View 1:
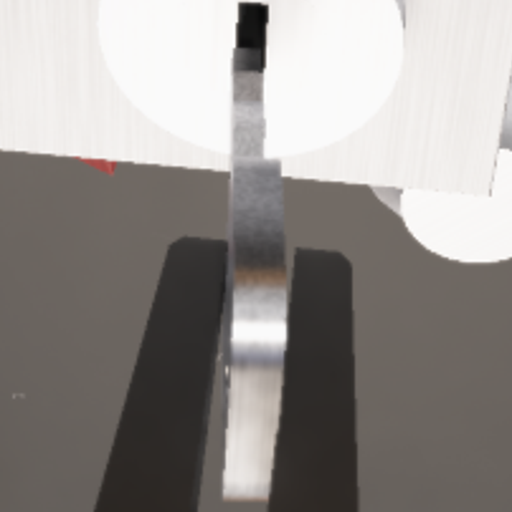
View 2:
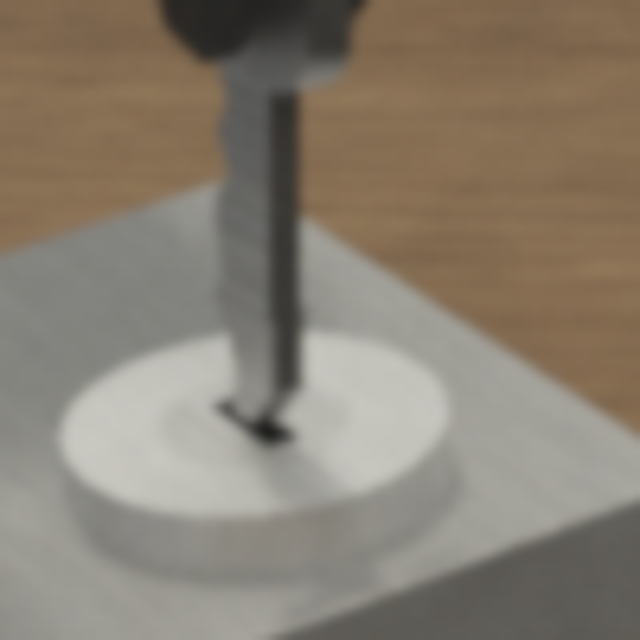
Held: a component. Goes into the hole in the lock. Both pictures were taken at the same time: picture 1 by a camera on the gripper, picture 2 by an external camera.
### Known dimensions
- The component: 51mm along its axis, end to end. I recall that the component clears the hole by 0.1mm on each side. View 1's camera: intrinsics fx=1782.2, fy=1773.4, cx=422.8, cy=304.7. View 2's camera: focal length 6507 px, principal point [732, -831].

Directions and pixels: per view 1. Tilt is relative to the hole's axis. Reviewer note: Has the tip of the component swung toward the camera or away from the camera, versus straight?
The tip has swung 4° away from the camera.
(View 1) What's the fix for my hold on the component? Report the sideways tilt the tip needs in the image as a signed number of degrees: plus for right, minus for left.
5°
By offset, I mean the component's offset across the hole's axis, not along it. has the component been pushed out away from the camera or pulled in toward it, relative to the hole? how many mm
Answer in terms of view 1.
pushed out away from the camera, 1.4 mm
